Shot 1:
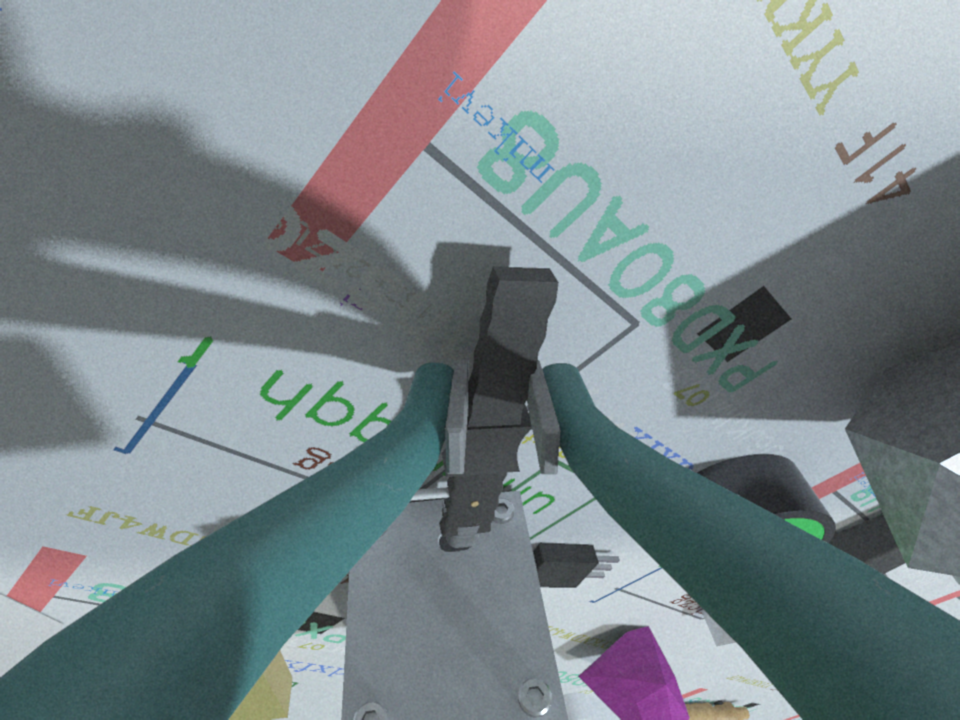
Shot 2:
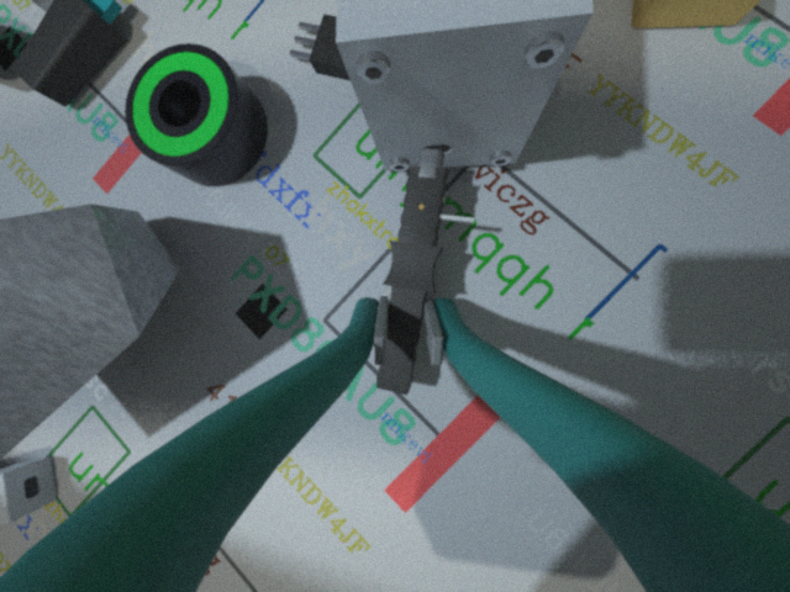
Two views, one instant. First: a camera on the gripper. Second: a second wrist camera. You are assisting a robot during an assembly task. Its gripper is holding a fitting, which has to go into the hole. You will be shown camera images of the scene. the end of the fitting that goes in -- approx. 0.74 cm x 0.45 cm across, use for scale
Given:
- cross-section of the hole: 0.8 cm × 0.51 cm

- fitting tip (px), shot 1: [462, 538]
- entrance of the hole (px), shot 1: [455, 540]
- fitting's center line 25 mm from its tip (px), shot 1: [479, 468]
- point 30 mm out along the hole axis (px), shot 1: [451, 462]
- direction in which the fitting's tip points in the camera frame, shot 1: [-0.16, 0.78, 0.61]
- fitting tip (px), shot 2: [431, 152]
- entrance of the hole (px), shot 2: [437, 149]
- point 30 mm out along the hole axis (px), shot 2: [437, 253]
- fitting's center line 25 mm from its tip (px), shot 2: [417, 238]
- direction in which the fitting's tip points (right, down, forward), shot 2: [0.16, -0.99, -0.04]
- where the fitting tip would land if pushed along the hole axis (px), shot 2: [431, 149]
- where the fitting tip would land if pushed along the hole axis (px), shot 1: [462, 540]
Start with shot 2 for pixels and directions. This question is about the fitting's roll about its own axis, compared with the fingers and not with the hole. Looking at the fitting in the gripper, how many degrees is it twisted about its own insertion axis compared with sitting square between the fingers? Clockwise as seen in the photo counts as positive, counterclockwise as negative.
-13°
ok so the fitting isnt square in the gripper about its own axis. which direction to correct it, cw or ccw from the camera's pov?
cw
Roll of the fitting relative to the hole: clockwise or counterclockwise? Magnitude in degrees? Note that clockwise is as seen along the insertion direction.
5° counterclockwise
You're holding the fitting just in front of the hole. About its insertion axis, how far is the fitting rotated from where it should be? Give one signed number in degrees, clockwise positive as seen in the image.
-5°
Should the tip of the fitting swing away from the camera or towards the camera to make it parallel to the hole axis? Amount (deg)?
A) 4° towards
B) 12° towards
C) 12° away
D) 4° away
D
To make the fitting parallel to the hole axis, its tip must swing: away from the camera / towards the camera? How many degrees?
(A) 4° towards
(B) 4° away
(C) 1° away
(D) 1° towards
B
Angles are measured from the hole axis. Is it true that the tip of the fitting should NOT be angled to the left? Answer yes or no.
no
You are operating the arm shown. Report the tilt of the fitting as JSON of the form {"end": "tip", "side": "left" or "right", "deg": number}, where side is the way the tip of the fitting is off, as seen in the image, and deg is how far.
{"end": "tip", "side": "right", "deg": 9}
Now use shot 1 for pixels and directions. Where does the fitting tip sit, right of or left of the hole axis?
right
